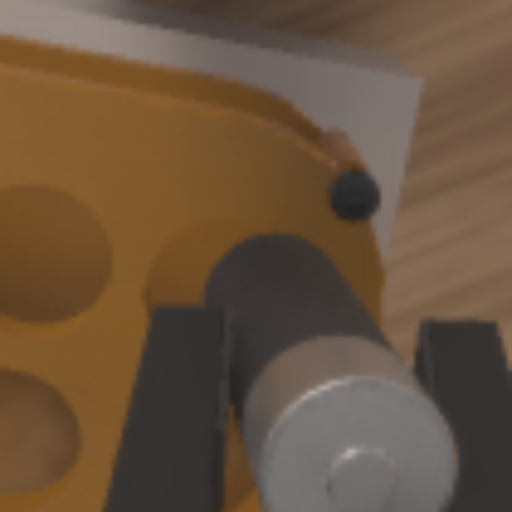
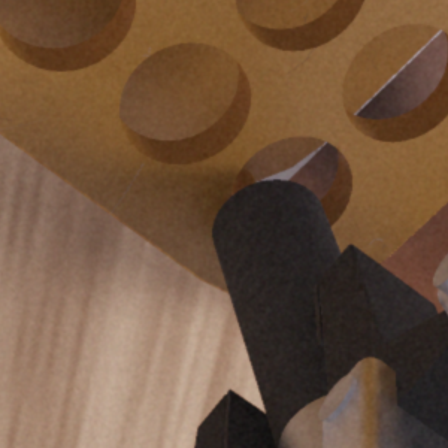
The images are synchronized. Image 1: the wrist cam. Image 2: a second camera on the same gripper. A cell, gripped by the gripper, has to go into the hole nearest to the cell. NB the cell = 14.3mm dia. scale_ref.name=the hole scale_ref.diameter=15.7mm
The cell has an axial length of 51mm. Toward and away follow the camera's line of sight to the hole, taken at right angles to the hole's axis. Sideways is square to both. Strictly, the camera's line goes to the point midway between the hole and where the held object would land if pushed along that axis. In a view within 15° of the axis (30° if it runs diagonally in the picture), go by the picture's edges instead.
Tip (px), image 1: [273, 301]
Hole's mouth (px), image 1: [223, 296]
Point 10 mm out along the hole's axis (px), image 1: [223, 321]
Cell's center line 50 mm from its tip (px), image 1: [359, 476]
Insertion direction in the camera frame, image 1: [-0.09, -0.22, 0.97]
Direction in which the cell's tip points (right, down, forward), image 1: [-0.18, -0.23, 0.96]
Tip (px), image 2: [268, 225]
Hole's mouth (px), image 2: [292, 192]
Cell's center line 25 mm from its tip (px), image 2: [314, 356]
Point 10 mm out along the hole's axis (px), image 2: [315, 235]
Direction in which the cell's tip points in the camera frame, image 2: [-0.23, -0.67, 0.71]
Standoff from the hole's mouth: 0.7 mm
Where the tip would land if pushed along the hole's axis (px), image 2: [266, 222]
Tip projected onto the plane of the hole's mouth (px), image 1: [273, 300]
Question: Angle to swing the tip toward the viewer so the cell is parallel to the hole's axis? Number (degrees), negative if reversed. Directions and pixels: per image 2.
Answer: -2
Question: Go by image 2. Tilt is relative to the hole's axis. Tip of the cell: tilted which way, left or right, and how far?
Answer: 5° to the right
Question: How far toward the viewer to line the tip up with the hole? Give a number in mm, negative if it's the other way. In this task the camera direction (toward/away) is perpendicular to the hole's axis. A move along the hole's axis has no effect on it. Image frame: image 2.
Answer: 2.1
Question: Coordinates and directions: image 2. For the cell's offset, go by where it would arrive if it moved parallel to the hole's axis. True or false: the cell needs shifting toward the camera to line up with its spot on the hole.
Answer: True
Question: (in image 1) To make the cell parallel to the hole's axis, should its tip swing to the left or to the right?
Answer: Right
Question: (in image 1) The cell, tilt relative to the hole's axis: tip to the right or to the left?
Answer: Left
